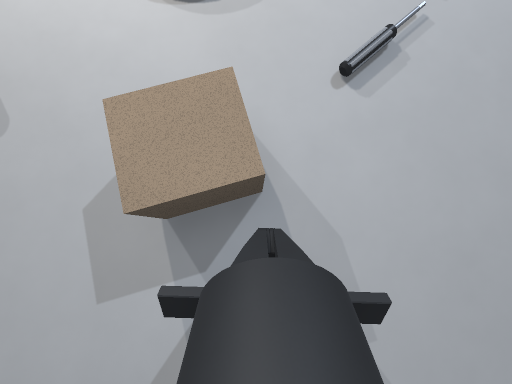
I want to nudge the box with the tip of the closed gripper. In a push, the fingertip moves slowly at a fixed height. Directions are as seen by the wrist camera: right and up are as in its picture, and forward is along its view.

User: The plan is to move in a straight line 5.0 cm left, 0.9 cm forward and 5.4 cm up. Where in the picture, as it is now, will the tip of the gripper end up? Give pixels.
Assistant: (202, 159)

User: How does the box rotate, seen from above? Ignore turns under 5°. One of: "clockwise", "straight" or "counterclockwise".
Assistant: straight

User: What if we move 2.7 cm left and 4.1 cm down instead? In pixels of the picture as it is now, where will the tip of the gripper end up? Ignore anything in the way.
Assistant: (231, 290)

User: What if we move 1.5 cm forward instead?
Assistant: (267, 229)

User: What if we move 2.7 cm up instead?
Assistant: (269, 196)
